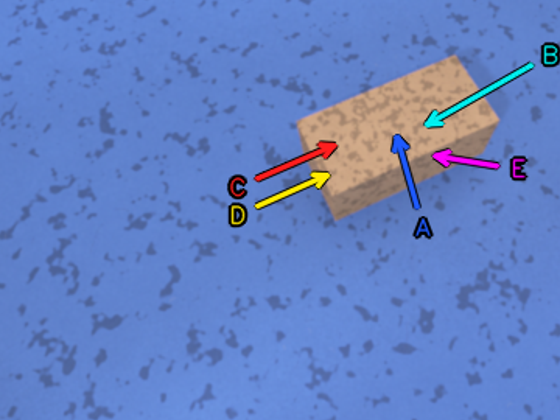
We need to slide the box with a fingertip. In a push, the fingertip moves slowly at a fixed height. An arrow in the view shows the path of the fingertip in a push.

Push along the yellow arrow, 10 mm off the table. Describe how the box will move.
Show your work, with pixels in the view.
The push goes from (257, 206) to (326, 175).
In the view, it goes mostly right.
The center of mass is at (395, 138). Projected to the push's height, it's at (394, 145).
The push's line passes through the center of mass.
Pushing right, through the center of mass, slides it with almost no turn.
Answer: It slides along with almost no turn.
